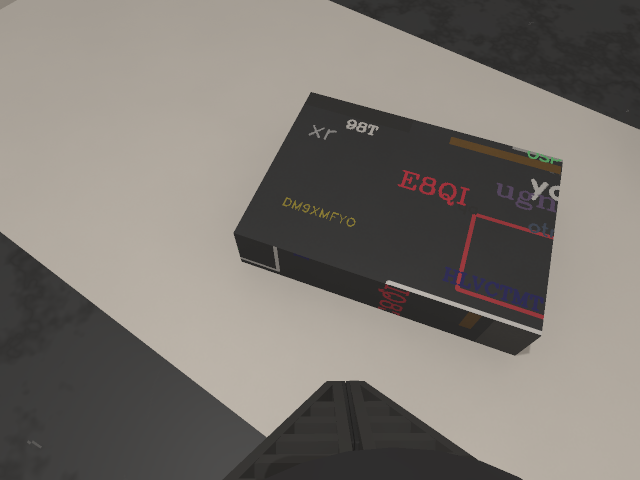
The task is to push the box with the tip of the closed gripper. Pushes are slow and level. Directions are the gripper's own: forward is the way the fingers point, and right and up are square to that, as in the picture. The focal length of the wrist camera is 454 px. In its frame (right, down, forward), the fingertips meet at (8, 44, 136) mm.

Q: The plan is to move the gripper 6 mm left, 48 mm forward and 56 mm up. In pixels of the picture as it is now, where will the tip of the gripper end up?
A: (321, 190)

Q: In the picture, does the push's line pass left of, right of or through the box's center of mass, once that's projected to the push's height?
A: Left of it

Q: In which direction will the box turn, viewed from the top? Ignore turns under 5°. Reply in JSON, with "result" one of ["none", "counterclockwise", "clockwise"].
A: {"result": "clockwise"}

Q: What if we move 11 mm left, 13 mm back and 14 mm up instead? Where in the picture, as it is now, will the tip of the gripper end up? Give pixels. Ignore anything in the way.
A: (307, 362)

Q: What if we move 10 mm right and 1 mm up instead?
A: (379, 384)
